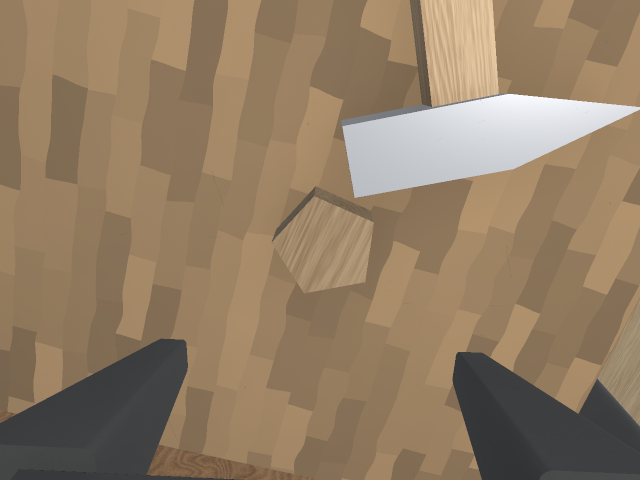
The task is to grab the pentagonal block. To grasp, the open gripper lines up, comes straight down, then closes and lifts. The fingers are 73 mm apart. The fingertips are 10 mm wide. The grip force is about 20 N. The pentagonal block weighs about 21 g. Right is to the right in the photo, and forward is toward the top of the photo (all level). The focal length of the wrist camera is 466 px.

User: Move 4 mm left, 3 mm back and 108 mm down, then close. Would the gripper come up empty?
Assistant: No

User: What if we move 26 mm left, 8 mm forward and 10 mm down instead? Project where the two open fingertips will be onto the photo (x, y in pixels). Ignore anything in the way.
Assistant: (103, 310) and (356, 321)

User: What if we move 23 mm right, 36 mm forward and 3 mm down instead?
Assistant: (265, 226) and (554, 238)
